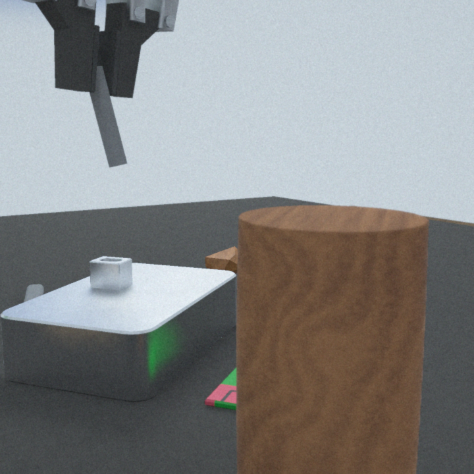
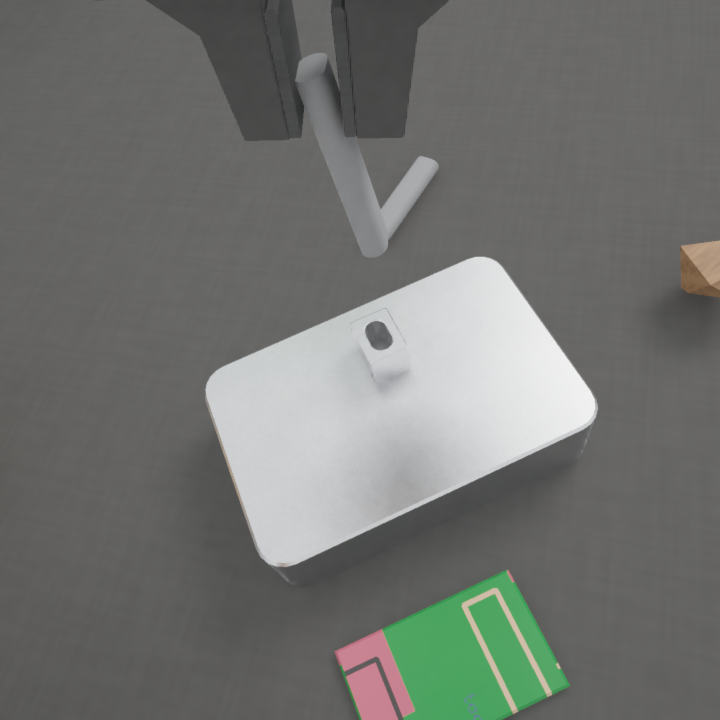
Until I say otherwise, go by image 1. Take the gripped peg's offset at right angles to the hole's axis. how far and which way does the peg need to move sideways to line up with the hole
4.2 mm left
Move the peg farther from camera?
No
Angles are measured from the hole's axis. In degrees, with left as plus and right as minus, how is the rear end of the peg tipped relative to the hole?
+13°
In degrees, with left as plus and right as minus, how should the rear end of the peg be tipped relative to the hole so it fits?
-13°
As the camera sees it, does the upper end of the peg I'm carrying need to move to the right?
Yes
